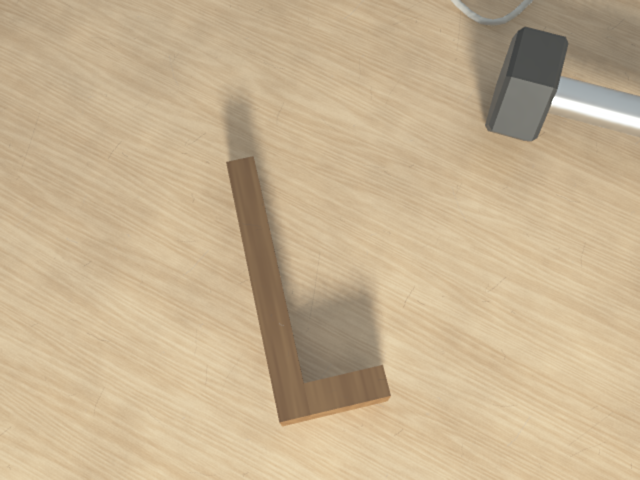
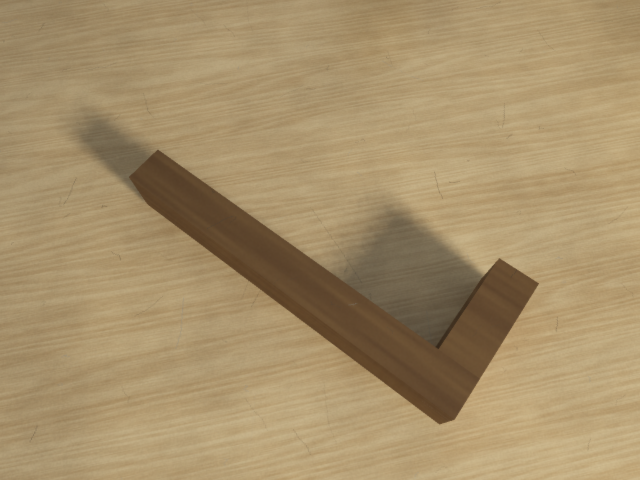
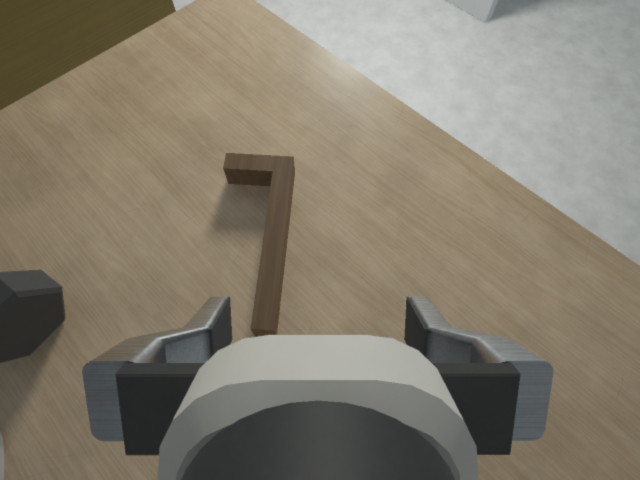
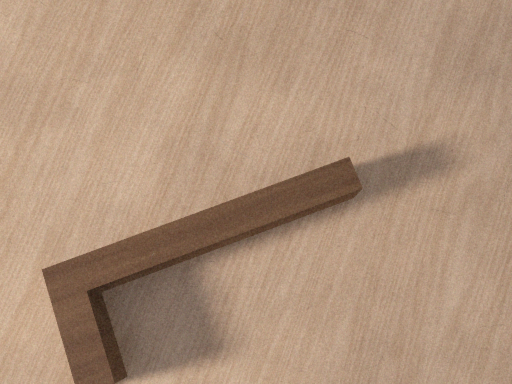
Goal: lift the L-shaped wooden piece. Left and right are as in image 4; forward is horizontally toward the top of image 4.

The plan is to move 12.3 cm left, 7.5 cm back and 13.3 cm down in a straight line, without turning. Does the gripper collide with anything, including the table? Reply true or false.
false
